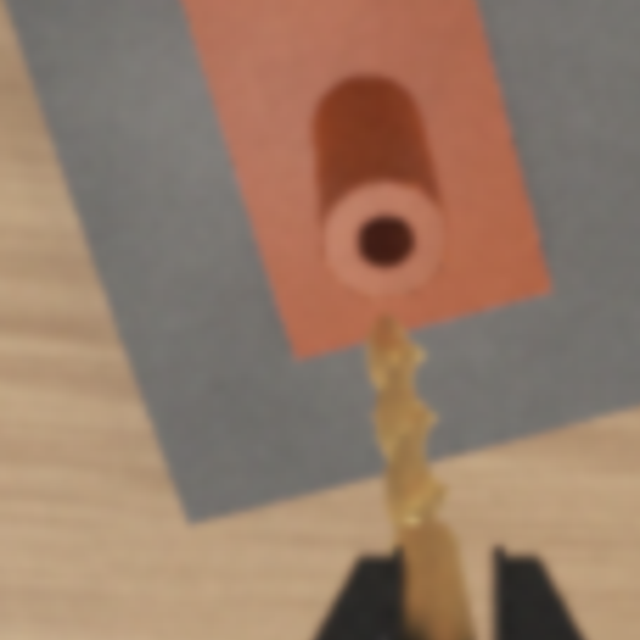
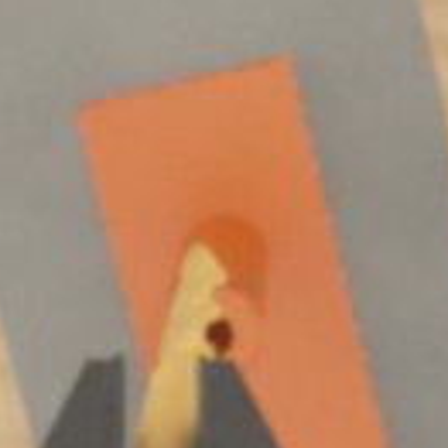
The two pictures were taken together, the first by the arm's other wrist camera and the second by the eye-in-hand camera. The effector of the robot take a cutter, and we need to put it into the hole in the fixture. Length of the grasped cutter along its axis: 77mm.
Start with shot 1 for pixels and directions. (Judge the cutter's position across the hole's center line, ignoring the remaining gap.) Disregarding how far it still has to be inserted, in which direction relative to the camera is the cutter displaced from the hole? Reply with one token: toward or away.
away
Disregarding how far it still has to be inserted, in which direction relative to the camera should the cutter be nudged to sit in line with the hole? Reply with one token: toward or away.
toward
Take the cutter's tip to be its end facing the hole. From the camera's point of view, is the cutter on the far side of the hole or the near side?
The far side
